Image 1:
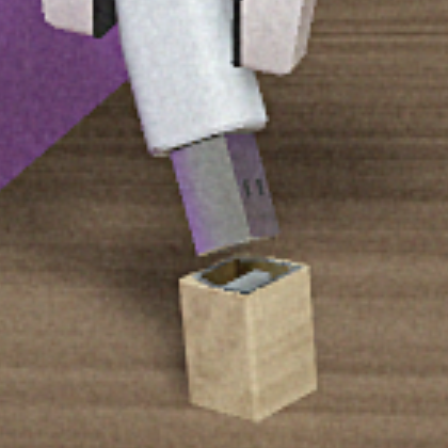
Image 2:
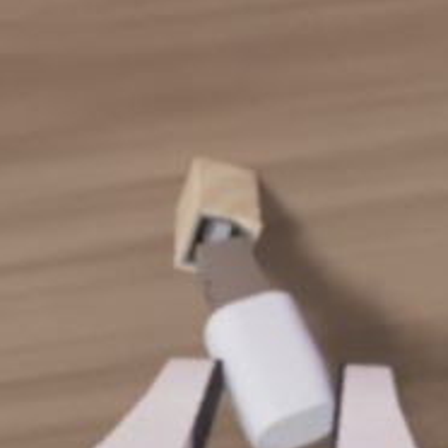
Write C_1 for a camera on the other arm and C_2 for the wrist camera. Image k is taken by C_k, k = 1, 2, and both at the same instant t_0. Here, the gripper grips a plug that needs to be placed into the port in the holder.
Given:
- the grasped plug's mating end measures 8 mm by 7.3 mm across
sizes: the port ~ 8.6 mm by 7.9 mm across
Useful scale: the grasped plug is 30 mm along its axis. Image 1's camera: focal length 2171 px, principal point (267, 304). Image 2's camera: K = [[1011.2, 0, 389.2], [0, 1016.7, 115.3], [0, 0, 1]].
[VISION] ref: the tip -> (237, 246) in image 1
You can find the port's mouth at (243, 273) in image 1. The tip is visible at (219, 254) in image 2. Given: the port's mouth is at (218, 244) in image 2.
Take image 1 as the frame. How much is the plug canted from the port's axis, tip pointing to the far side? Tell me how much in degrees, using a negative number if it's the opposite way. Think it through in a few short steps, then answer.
If it were straight, the plug would be seen about 71° from end-on
It's seen about 93° from end-on
Its rear end leans 93 - 71 = 22° to the far side, so its tip points to the near side
So: -22
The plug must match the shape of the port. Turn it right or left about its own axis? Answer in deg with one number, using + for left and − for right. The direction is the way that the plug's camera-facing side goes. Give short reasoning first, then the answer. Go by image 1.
Across its tip, its midline runs from (208, 254) to (266, 237)
Matched to the port, that would run from (214, 253) to (260, 238)
So it's rolled about 19° right
So: 19
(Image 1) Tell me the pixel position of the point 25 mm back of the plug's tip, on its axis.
(179, 27)
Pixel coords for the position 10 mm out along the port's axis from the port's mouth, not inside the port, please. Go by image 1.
(236, 188)
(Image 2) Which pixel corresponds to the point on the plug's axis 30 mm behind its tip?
(298, 427)
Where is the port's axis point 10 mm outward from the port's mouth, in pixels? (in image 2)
(219, 285)
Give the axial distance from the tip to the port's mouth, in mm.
3.5 mm
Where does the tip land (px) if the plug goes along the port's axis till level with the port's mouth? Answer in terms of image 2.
(219, 241)
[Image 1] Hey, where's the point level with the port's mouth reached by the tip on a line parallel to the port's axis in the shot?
(240, 275)
